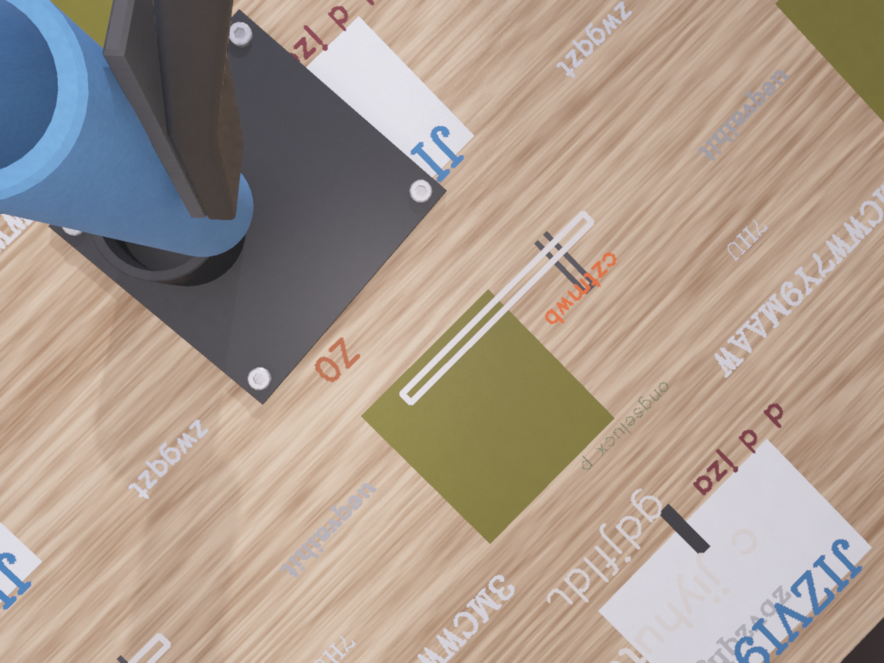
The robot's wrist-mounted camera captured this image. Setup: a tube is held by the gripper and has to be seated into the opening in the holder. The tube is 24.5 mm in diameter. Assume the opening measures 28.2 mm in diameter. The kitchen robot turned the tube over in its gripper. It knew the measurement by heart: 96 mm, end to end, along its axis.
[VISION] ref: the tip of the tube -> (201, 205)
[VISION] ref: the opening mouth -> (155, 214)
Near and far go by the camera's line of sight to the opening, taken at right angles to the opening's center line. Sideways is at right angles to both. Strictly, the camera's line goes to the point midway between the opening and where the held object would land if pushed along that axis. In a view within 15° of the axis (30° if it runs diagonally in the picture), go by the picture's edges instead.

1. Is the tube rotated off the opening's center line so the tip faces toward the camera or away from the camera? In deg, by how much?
Away, 2 degrees

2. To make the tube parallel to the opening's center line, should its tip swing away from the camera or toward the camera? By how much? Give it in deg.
Toward, 2 degrees

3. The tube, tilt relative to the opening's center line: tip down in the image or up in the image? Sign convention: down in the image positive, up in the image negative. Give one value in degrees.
-1

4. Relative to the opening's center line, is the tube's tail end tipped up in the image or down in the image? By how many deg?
Down, 1 degree

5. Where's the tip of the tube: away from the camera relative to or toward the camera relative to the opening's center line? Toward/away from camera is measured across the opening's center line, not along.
Toward
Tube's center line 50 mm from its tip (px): (125, 166)
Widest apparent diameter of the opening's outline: 115 px
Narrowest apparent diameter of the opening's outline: 111 px
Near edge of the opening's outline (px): (206, 239)
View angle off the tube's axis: 16 degrees
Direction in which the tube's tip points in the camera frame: [-0.09, -0.05, 1.00]
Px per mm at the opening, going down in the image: 4.0
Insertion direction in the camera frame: [-0.06, -0.02, 1.00]
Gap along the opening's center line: 9.1 mm
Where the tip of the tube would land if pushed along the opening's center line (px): (211, 211)
